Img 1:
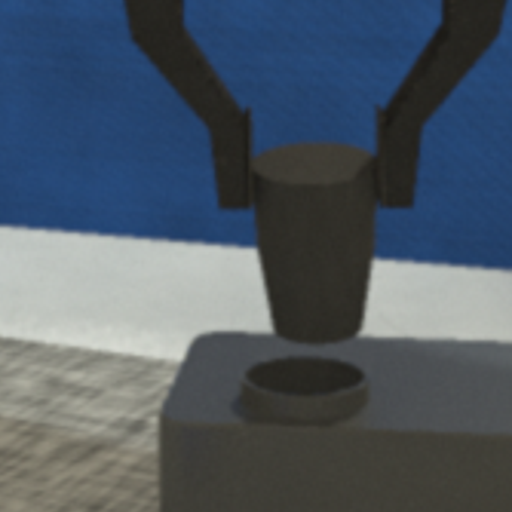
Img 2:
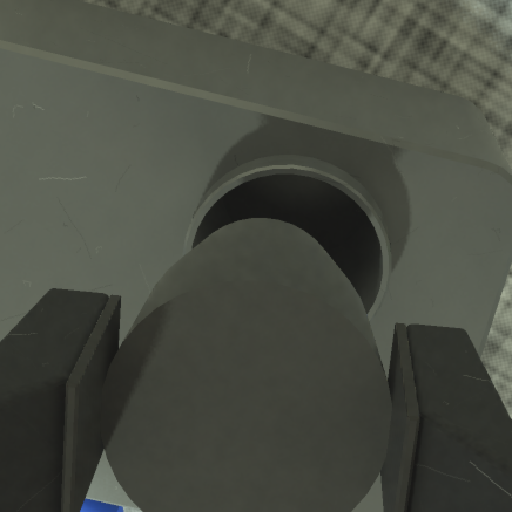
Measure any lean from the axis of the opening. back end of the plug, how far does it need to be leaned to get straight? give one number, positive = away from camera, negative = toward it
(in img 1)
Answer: +5°
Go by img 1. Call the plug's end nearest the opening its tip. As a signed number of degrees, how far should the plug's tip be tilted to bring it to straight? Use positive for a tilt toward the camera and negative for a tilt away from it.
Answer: +5°
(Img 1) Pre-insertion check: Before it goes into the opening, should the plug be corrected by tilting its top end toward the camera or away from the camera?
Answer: Its top end should be tilted 5° away from the camera.
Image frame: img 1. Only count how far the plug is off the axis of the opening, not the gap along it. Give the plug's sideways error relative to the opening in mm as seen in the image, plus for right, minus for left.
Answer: +2.9 mm
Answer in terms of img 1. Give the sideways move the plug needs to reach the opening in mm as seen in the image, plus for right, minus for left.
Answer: -2.9 mm
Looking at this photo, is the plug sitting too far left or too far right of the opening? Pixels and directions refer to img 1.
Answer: It's sitting too far right.
